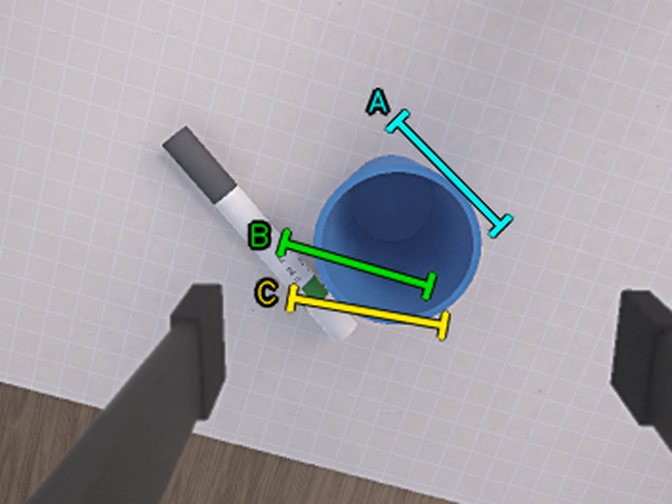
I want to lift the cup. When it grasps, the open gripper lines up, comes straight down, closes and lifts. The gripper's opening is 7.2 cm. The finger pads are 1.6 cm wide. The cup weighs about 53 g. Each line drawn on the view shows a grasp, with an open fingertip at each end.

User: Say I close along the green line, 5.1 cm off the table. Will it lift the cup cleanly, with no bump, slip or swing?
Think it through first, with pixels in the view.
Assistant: Open fingertips: (283, 242) and (429, 286)
Way in: a finger hits the cup at (438, 304).
Answer: No
